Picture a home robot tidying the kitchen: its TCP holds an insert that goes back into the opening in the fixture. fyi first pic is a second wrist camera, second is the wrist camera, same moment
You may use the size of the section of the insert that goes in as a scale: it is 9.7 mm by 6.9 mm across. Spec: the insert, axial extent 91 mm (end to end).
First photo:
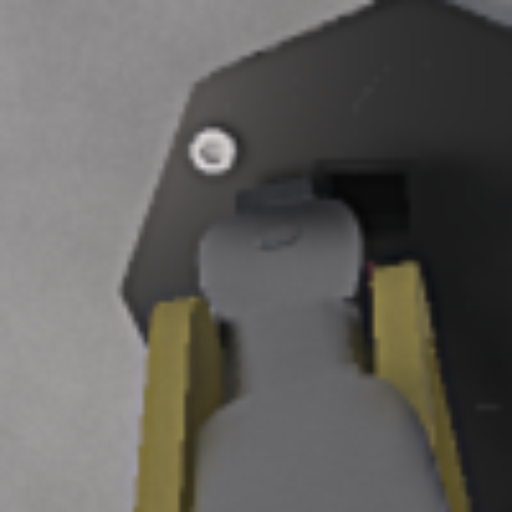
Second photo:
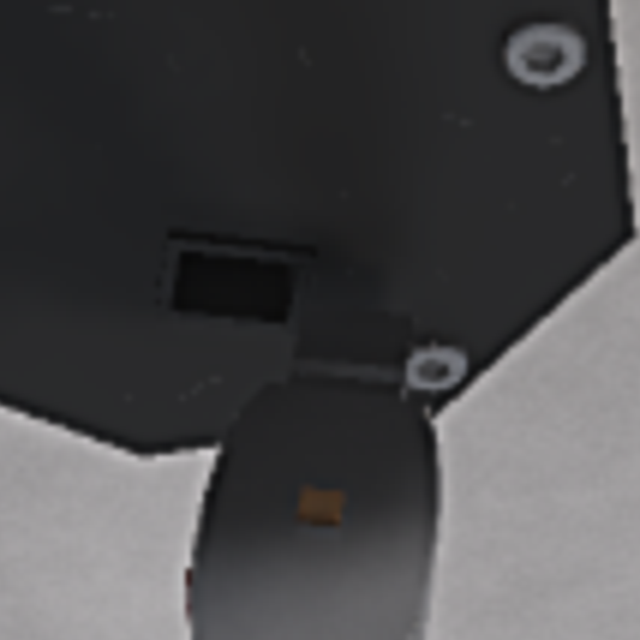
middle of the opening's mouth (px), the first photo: (366, 202)
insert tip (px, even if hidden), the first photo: (277, 208)
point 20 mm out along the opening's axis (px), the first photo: (356, 235)
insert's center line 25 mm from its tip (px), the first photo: (286, 277)
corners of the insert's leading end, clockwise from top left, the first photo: (236, 191), (307, 177), (317, 224), (247, 238)
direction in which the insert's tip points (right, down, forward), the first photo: [-0.02, -0.42, 0.91]
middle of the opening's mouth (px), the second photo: (234, 288)
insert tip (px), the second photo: (358, 338)
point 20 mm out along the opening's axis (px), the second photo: (228, 460)
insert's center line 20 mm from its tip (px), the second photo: (330, 491)
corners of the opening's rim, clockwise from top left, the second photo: (179, 250), (301, 264), (286, 324), (169, 311)
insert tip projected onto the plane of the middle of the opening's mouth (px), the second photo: (357, 303)
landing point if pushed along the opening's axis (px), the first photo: (281, 201)

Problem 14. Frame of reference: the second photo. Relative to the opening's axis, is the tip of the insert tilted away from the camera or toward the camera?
away

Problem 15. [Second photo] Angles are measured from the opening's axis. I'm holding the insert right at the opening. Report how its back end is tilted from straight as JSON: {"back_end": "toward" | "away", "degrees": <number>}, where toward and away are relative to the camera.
{"back_end": "toward", "degrees": 8}

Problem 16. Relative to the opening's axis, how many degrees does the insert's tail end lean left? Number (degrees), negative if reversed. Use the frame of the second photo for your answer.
+8

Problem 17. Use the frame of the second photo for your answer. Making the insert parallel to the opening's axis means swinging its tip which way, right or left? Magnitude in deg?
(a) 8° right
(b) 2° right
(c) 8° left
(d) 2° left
c

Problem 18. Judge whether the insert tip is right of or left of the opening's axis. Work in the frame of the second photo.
right

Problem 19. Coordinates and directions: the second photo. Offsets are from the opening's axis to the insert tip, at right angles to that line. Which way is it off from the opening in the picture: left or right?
Right

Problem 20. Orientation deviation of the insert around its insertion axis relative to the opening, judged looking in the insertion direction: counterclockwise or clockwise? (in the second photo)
counterclockwise

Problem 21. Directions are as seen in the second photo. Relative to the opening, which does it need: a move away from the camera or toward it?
toward

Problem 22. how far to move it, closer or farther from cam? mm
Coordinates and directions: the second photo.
closer, 2.0 mm

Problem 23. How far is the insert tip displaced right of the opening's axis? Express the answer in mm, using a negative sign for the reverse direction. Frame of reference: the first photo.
-11.3

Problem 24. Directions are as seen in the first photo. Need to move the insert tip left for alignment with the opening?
no

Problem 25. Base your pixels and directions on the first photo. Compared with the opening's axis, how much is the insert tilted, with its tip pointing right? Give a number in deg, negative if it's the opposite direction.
-9

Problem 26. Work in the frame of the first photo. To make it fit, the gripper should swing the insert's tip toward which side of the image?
Right

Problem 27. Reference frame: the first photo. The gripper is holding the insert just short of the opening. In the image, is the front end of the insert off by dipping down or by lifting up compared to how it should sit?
up
